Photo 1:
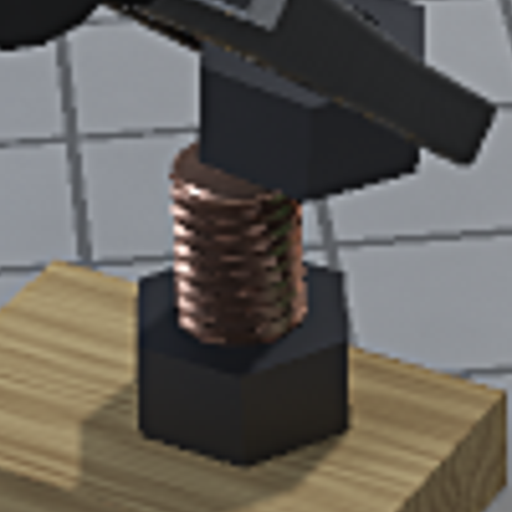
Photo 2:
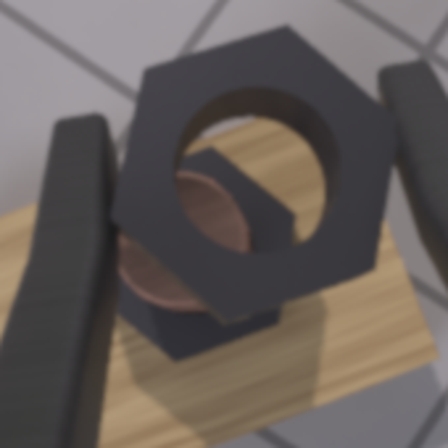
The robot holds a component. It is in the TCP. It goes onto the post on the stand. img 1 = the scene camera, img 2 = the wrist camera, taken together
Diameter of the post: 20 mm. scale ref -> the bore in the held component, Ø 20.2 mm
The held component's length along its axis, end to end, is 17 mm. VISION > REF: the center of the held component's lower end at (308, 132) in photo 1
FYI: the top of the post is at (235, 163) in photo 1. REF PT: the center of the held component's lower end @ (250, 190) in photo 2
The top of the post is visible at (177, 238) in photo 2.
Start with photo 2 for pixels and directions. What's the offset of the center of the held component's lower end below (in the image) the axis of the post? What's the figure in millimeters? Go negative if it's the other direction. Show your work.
Leading end at (250, 190), post at (177, 238)
Gap along the axis ≈ 7.7 mm
Pushed straight on, it lands at (251, 198)
Its miss has a component of 41.0 px toward the top of the picture
Scale that way ≈ 7.01 px/mm
Offset = 41.0 / 7.01 = 5.8 mm
Answer: -5.8
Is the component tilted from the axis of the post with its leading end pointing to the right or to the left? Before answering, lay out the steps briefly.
Leading end at (250, 190)
10 mm back along its center line: (254, 178)
If it were straight, that would be at (247, 179)
The difference has a component of 6.8 px to the right
At about 7.95 px/mm, that's 6.8 / 7.95 = 0.9 mm
Its rear end leans asin(0.9 / 10) = 5° that way, so its leading end points to the left
Answer: left
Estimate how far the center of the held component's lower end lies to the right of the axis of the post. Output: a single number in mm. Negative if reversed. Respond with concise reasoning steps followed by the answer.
Leading end at (250, 190), post at (177, 238)
Gap along the axis ≈ 7.7 mm
Pushed straight on, it lands at (251, 198)
Its miss has a component of 73.3 px to the right
Scale that way ≈ 7.01 px/mm
Offset = 73.3 / 7.01 = 10.5 mm
Answer: 10.5
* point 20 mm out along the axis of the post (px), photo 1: (230, 46)
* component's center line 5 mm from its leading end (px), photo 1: (310, 104)
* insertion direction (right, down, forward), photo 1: [0.02, 0.84, 0.55]
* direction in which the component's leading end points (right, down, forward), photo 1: [-0.04, 0.81, 0.59]
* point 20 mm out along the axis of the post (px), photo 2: (161, 222)
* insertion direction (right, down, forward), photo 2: [-0.08, 0.15, 0.99]
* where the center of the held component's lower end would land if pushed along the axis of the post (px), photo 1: (310, 177)
